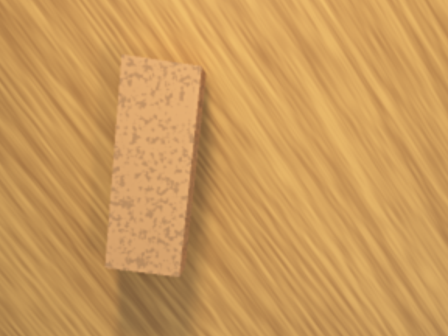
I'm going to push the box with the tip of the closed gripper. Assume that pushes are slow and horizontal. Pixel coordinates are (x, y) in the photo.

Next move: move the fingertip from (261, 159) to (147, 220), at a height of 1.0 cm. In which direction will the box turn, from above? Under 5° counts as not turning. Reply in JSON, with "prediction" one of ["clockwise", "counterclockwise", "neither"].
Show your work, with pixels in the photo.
In the photo, it goes mostly left.
The center of mass is at (156, 169).
The push's line passes below the center of mass.
Pushing left, below the center of mass, turns it clockwise.
Answer: {"prediction": "clockwise"}
